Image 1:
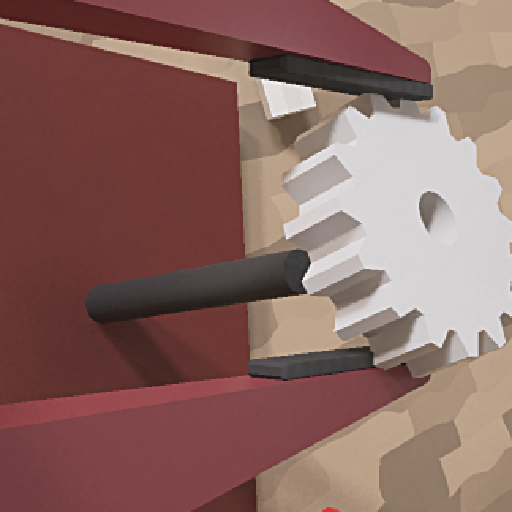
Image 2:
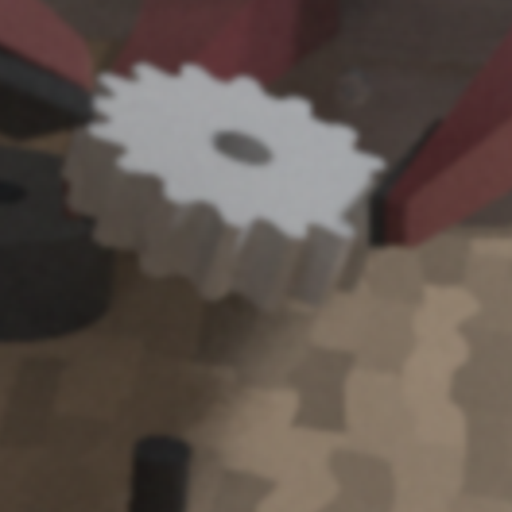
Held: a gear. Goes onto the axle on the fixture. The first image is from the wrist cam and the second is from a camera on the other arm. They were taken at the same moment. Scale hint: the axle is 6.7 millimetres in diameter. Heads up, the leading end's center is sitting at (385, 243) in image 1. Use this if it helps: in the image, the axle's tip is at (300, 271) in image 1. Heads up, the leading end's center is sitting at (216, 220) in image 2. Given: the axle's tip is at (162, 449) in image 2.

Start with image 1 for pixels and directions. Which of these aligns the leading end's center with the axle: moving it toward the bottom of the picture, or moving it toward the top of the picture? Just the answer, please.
Down
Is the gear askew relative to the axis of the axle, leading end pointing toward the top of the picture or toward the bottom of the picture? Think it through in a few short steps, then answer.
Leading end at (385, 243)
10 mm back along its center line: (446, 214)
If it were straight, that would be at (449, 232)
The difference has a component of 18.8 px toward the top of the picture
At about 8.35 px/mm, that's 18.8 / 8.35 = 2.3 mm
Its rear end leans asin(2.3 / 10) = 13° that way, so its leading end points toward the bottom of the picture
So: Down
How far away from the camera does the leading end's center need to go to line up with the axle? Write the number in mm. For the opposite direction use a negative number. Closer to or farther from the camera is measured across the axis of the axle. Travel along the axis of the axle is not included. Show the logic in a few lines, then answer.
Image 1: leading end at (385, 243), axle at (300, 271)
Image 2: leading end at (216, 220), axle at (162, 449)
Let g be the gap along the axis, d the offset away from image 1's camera, and s the offset downward in image 1
s ≈ -1.8 mm
In image 1 it looks 10.9 mm out along the axis: 0.72 g + 0.69 d + 0.01 s = 10.9
In image 2 it looks 24.9 mm out along the axis: 0.88 g - 0.46 d + 0.11 s = 24.9
Solving: g = 23.8 mm, d = -9.0 mm
So: 9.0
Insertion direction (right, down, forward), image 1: [-0.80, 0.13, 0.58]
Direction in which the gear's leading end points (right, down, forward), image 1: [-0.76, 0.35, 0.54]
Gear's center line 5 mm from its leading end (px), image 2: (230, 179)
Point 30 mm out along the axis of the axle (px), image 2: (184, 191)
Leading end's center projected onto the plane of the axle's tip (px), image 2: (197, 417)
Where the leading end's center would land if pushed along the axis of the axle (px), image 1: (253, 266)
